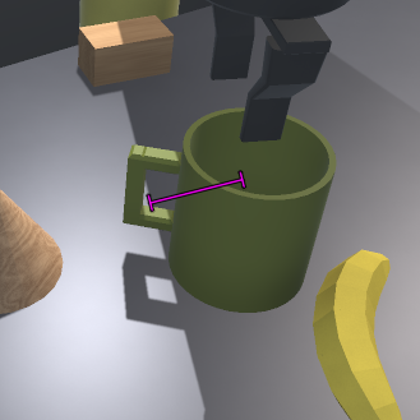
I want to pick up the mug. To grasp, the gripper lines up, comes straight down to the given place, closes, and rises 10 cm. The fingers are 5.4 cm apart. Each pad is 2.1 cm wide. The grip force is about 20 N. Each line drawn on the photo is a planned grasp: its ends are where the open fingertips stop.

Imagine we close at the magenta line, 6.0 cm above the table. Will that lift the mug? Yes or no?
Yes
